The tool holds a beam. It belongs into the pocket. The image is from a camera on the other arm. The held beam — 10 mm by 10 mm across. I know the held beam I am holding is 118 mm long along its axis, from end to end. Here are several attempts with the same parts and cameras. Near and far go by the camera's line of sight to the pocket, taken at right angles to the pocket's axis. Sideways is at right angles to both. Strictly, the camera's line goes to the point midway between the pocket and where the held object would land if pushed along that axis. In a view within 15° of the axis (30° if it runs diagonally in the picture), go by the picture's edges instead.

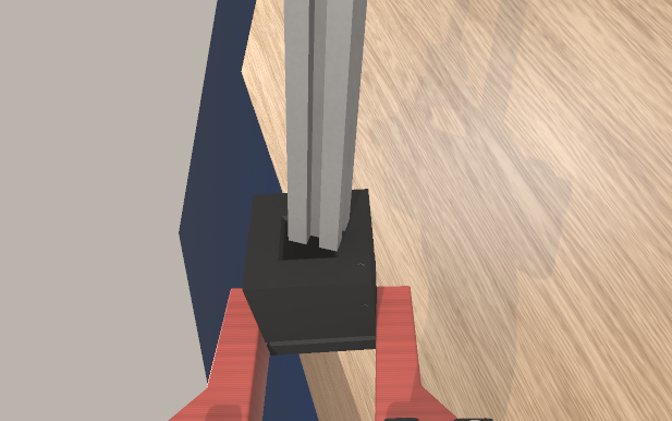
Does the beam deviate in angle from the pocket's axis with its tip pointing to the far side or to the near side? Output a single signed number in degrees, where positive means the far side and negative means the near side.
-5
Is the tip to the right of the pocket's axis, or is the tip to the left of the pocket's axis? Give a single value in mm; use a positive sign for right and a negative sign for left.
+2
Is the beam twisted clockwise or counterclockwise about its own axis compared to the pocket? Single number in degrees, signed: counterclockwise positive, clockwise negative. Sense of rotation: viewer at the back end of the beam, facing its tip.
-14
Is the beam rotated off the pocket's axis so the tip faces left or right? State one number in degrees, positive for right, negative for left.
-10
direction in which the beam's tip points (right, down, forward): [-0.14, 0.67, 0.73]
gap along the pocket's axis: 2 mm

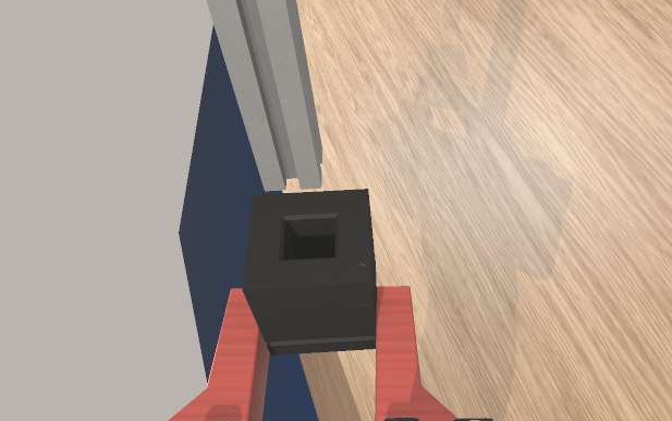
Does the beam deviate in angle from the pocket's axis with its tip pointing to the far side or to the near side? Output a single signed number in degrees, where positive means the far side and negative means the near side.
0
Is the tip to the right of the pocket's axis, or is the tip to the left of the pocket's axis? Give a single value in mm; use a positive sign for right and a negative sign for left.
0
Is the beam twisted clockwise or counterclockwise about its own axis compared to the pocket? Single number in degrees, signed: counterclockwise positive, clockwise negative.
0
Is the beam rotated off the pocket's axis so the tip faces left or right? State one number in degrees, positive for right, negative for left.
0
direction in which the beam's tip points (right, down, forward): [0.01, 0.56, 0.83]
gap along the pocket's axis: 19 mm

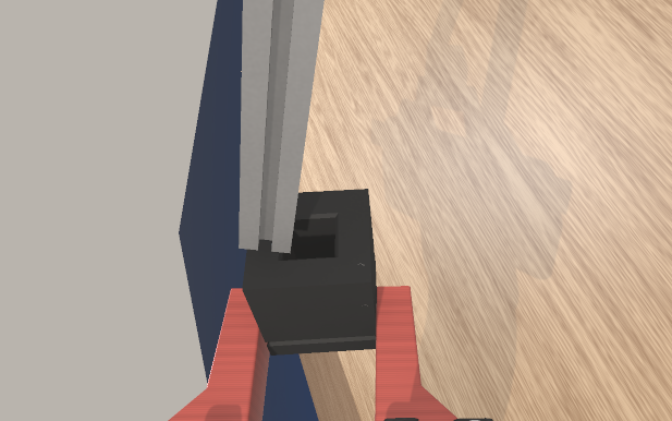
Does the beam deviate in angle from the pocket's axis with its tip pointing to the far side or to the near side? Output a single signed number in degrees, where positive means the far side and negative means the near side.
+5
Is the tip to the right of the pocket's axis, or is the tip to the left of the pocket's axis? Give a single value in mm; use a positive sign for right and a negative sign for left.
-8
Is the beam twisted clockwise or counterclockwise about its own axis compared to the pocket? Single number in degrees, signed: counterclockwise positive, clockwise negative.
0
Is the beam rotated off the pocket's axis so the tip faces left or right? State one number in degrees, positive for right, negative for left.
-14
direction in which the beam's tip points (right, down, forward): [-0.25, 0.54, 0.80]
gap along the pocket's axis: 3 mm

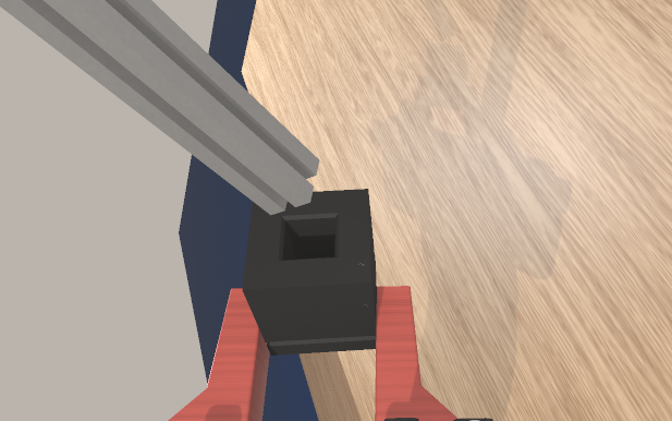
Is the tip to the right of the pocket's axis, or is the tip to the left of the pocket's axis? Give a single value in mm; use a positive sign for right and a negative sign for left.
0
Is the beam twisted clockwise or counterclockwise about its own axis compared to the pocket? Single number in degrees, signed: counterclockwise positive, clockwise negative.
-11
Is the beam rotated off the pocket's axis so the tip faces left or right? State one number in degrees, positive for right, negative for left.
+30
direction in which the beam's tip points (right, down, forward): [0.52, 0.44, 0.73]
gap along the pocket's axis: 13 mm

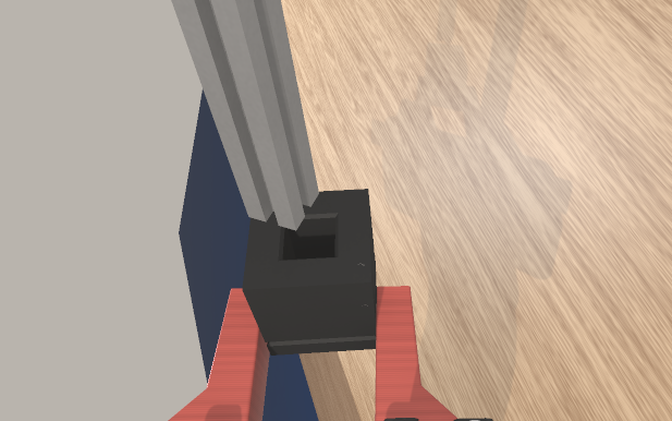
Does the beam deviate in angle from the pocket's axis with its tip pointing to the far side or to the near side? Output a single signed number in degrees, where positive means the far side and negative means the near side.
0
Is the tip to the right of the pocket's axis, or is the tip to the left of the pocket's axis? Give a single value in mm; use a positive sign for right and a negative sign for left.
-3
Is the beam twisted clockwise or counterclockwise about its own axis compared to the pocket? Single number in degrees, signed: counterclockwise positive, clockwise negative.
-24
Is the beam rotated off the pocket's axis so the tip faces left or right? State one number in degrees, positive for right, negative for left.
0
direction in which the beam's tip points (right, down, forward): [0.01, 0.56, 0.83]
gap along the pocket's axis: 11 mm

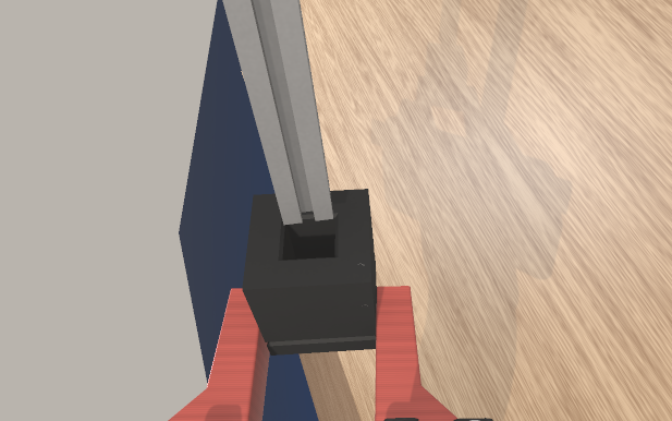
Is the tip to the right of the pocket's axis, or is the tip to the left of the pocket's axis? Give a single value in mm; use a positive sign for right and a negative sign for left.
+1
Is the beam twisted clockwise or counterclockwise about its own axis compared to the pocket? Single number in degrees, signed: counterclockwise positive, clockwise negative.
+6
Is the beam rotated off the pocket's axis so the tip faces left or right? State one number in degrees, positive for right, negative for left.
-1
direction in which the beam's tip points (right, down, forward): [0.00, 0.56, 0.83]
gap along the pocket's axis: 5 mm

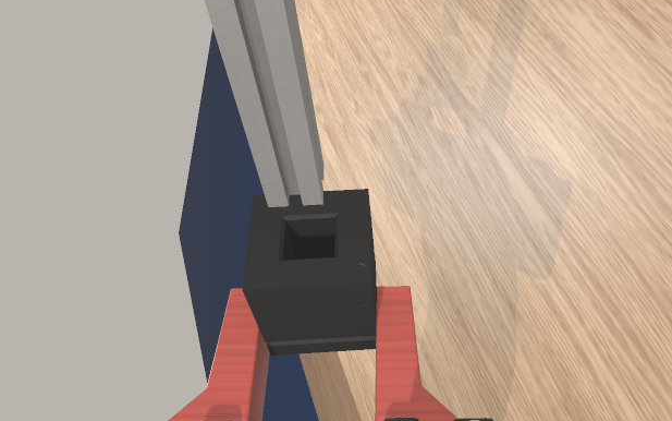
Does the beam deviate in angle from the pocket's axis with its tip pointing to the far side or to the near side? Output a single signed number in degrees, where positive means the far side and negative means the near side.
0
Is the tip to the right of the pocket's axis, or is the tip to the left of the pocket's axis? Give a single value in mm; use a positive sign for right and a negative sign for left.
0
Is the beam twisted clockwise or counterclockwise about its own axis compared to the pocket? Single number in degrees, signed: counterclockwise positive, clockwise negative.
0
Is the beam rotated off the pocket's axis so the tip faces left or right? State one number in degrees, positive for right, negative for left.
0
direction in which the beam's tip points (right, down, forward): [0.01, 0.56, 0.83]
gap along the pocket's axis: 15 mm

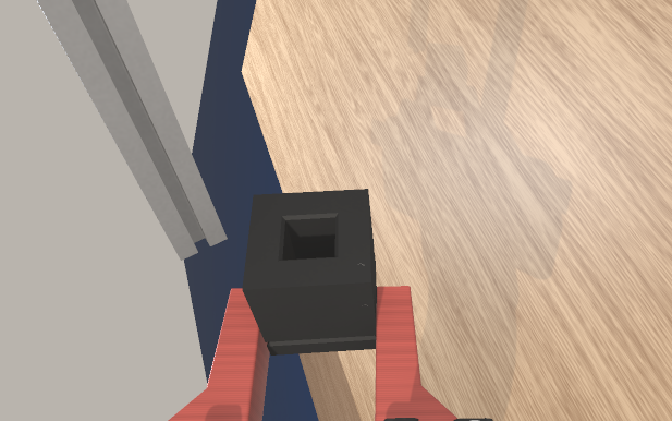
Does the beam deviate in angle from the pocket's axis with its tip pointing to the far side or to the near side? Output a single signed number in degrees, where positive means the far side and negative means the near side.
0
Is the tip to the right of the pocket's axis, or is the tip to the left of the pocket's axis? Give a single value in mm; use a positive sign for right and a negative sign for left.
-22
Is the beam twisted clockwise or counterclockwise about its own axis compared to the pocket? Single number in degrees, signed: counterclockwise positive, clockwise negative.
+30
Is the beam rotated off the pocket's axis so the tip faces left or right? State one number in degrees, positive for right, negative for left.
0
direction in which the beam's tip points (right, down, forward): [0.01, 0.56, 0.83]
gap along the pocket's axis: 2 mm
